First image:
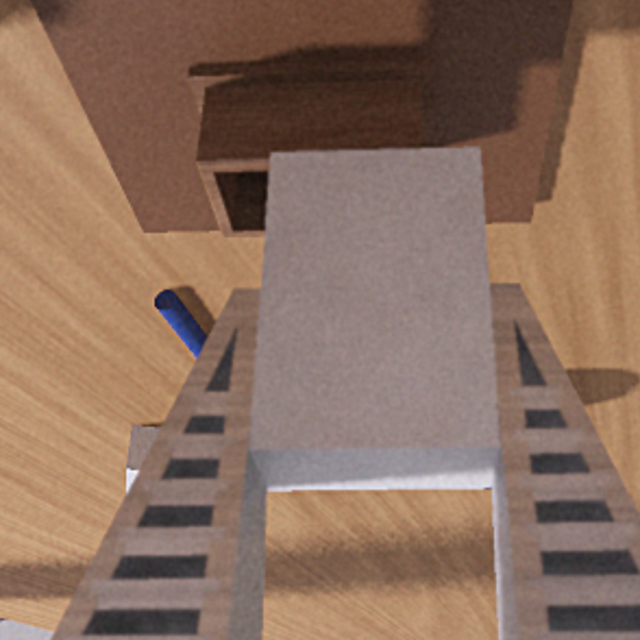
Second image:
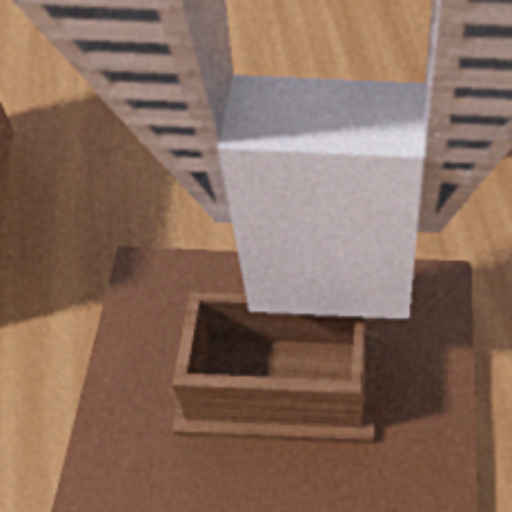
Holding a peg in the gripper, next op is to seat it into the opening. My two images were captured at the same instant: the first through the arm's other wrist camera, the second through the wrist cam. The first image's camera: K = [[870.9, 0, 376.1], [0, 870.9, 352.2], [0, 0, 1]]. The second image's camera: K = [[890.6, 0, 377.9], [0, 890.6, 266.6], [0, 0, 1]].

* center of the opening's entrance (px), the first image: (315, 200)
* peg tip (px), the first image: (377, 183)
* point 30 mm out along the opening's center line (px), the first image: (308, 392)
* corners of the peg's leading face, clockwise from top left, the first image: (270, 152), (480, 147), (474, 211), (285, 216)
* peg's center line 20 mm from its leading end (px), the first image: (376, 317)
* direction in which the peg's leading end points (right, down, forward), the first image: [0.00, -0.89, 0.46]
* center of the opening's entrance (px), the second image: (273, 339)
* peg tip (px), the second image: (332, 281)
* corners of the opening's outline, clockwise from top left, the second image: (199, 300), (355, 307), (351, 380), (186, 373)
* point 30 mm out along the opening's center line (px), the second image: (256, 230)
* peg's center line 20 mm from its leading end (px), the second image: (328, 206)
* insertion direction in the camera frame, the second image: [-0.02, 0.57, 0.82]
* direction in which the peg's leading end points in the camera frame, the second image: [-0.02, 0.57, 0.82]
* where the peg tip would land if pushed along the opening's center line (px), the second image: (332, 295)
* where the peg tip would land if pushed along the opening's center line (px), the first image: (377, 156)

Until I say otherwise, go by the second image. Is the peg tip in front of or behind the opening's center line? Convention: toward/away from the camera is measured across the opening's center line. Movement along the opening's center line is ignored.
behind

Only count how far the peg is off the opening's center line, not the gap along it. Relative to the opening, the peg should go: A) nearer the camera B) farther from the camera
A

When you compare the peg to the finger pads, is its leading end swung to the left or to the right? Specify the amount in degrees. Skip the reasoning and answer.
0°

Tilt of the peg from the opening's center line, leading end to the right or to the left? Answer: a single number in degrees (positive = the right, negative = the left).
0

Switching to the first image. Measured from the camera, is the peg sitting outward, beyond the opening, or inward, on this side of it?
Inward
